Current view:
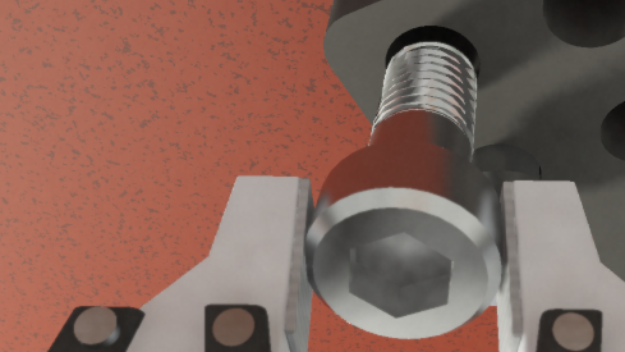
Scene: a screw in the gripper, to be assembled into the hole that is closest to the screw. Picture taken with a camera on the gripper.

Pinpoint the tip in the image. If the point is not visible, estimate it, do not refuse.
(431, 81)
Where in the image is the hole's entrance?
(432, 65)
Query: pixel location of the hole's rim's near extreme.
(436, 25)
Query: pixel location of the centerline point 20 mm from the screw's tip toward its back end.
(421, 145)
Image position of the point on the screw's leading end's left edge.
(389, 76)
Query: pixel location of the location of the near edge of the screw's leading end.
(435, 42)
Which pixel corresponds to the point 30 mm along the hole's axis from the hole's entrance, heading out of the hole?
(421, 192)
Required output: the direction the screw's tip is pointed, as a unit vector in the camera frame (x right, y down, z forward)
[0.09, -0.60, 0.79]
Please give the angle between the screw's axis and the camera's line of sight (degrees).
29.3
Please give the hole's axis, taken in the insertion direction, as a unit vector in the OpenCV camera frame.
[0.06, -0.72, 0.69]
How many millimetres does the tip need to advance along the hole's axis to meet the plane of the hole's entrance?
2.3 mm
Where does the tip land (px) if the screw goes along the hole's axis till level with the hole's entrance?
(432, 72)
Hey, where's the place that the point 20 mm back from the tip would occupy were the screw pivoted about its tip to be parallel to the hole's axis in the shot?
(424, 162)
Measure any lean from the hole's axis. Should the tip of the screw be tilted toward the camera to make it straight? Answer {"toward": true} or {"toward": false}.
{"toward": true}
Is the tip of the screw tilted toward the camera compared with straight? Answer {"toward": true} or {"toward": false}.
{"toward": false}
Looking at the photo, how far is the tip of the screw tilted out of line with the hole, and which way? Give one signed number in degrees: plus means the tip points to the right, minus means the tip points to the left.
2.1°
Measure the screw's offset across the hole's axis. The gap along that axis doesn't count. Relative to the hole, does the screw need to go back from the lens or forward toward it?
Forward toward the lens, 1.5 mm.
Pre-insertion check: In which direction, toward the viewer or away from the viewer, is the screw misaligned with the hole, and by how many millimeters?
Away from the viewer, 1.5 mm
